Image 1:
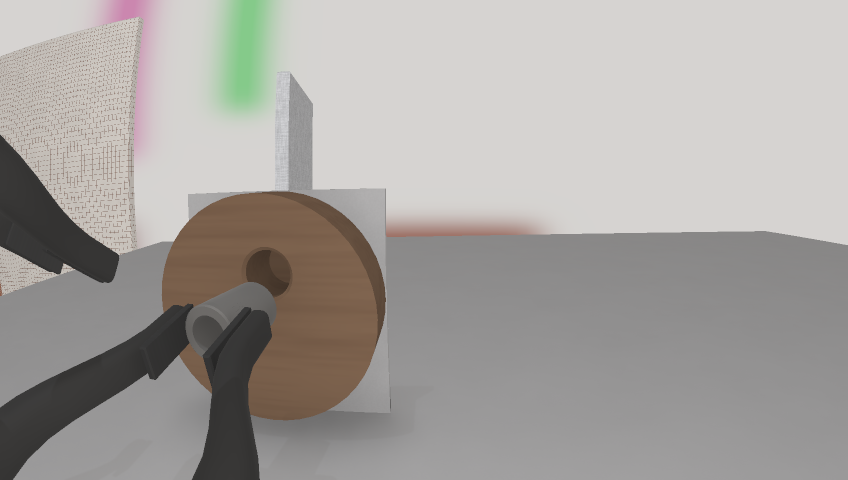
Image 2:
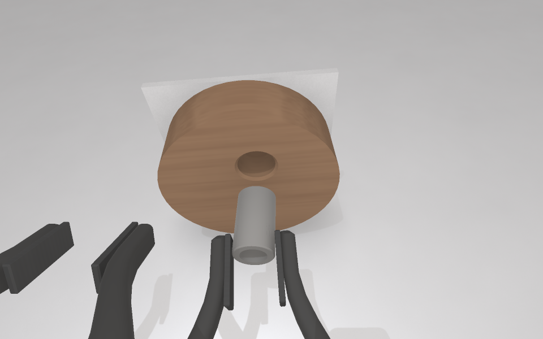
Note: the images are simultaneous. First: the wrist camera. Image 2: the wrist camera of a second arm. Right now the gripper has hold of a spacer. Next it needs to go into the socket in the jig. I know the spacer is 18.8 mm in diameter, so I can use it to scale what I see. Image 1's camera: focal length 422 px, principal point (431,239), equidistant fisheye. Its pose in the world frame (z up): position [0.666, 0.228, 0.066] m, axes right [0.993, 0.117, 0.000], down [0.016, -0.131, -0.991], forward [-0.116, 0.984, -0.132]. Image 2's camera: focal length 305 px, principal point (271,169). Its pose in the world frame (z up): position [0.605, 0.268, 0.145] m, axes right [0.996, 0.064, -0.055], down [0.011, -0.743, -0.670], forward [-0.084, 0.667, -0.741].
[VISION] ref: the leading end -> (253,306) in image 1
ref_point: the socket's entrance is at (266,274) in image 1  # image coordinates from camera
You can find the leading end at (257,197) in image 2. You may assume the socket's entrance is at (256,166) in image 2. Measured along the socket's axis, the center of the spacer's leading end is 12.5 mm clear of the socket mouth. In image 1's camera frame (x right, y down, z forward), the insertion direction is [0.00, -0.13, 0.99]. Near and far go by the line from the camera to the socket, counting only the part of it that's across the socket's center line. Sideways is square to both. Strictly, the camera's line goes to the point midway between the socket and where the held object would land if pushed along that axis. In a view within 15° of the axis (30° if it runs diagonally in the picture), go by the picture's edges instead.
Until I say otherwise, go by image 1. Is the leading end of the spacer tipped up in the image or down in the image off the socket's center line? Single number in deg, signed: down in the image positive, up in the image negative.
2
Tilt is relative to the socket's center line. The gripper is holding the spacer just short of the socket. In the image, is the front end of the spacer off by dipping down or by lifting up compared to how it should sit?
down
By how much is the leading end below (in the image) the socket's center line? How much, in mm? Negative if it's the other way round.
7.6
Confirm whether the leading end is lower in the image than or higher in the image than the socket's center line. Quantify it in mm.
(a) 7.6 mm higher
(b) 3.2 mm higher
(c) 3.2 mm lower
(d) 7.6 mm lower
d
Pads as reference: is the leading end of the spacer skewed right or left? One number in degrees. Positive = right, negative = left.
4
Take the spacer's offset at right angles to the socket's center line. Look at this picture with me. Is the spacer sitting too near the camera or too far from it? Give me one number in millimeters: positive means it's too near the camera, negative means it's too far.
-5.5 mm
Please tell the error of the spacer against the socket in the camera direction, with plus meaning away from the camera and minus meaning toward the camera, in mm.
+5.5 mm
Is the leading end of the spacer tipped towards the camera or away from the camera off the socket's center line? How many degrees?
Towards, 3°
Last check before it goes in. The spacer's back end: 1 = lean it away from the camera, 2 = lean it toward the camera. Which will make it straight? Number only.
2
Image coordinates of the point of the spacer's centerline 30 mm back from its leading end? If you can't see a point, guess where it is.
(210,333)
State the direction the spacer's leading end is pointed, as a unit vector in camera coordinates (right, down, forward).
[0.07, -0.13, 0.99]
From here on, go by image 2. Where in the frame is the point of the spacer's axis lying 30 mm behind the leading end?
(253,253)
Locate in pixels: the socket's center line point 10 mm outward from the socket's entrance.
(256,181)
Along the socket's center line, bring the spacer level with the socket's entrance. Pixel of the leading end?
(256,178)
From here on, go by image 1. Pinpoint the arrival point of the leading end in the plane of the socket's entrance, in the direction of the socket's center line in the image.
(266,298)
